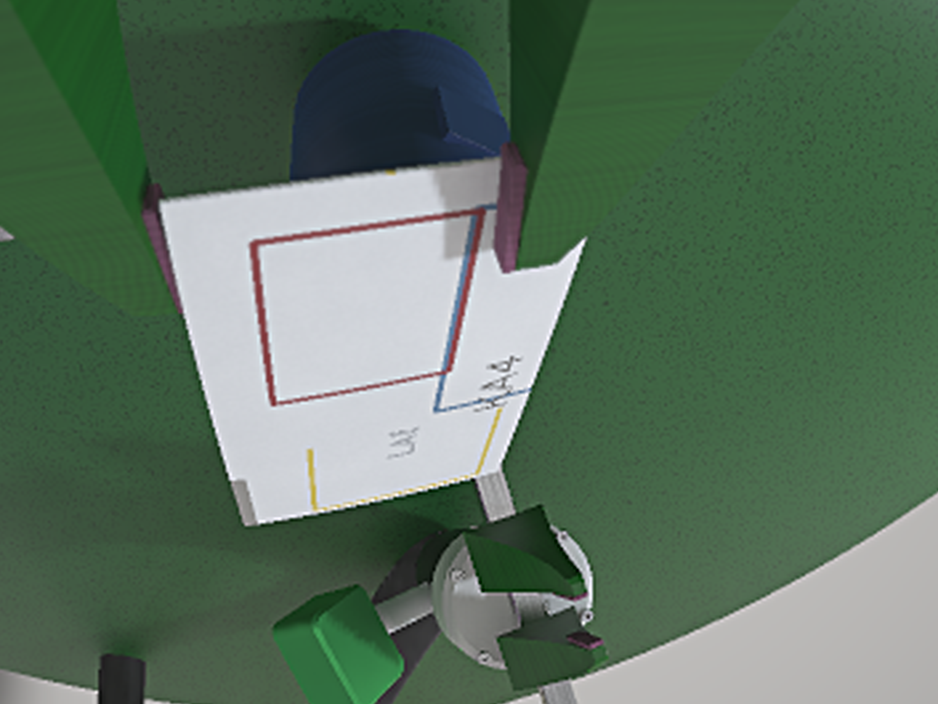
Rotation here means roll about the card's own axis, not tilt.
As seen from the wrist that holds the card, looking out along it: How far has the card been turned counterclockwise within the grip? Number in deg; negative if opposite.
7

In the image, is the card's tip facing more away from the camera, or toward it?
Away

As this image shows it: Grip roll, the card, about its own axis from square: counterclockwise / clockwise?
Counterclockwise

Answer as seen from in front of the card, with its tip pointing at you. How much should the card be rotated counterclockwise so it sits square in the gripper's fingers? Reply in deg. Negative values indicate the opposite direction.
7

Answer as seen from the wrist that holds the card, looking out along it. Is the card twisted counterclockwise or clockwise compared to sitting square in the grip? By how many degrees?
7° counterclockwise
